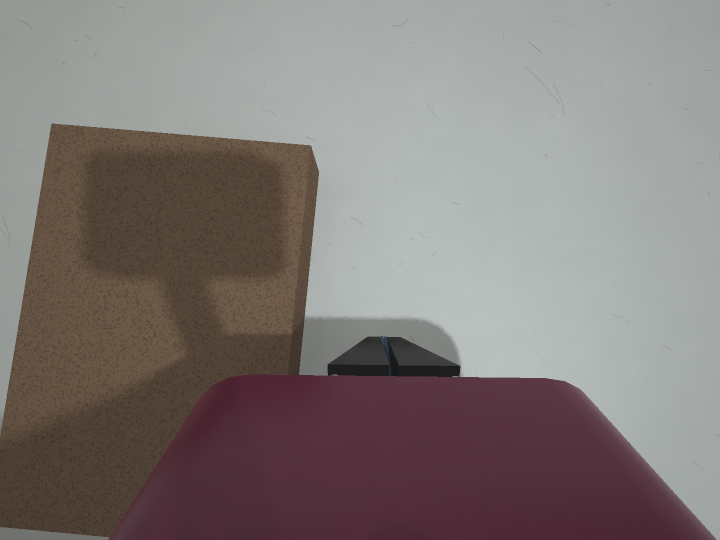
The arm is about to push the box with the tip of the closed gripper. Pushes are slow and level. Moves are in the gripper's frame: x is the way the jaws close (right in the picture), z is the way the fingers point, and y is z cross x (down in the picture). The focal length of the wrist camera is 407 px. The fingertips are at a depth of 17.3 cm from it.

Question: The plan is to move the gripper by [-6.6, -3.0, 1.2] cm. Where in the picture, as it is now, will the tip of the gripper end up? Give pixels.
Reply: [230, 266]

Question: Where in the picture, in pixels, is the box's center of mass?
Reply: [174, 325]

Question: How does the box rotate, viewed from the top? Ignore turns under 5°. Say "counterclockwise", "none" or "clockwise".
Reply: counterclockwise
